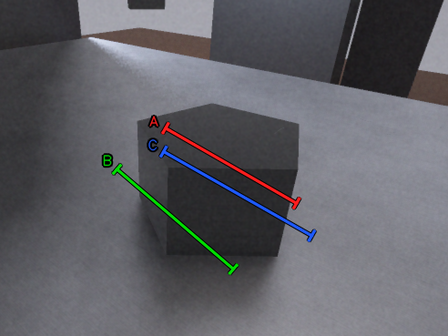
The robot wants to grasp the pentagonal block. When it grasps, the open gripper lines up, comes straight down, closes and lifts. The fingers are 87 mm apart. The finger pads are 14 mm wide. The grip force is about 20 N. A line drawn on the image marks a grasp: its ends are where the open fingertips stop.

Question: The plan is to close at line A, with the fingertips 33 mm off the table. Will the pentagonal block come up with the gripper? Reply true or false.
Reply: true
